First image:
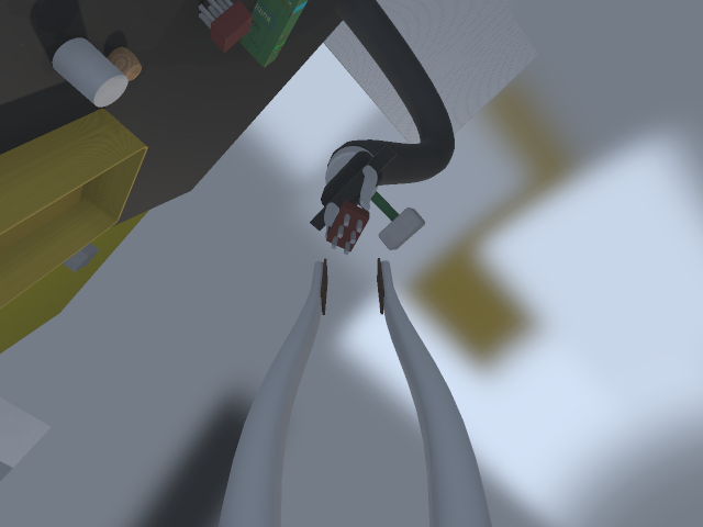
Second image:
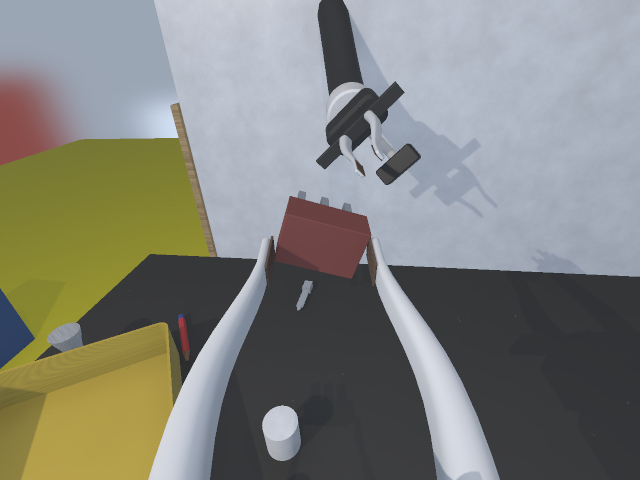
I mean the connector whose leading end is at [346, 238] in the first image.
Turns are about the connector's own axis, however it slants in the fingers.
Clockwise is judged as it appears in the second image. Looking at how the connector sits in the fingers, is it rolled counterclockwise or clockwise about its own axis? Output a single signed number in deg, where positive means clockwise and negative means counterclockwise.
17
